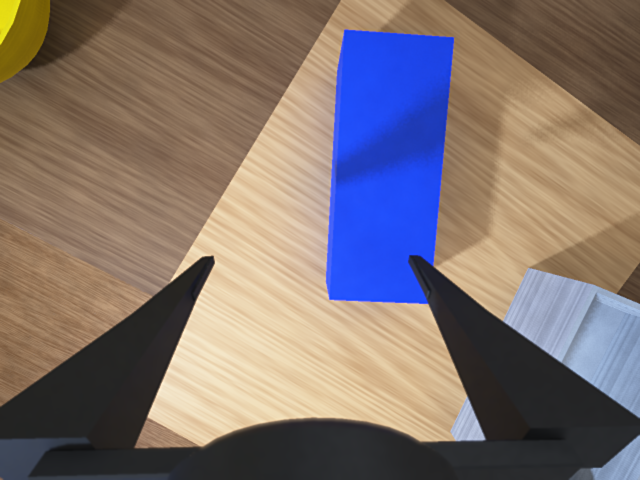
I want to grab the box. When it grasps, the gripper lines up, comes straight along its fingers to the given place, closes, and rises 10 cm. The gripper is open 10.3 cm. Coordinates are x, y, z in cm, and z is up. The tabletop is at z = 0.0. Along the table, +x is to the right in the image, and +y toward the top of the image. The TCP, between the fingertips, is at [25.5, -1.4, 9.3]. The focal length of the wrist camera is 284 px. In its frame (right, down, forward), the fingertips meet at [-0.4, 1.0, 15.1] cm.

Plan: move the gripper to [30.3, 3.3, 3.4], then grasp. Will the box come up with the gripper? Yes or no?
Yes
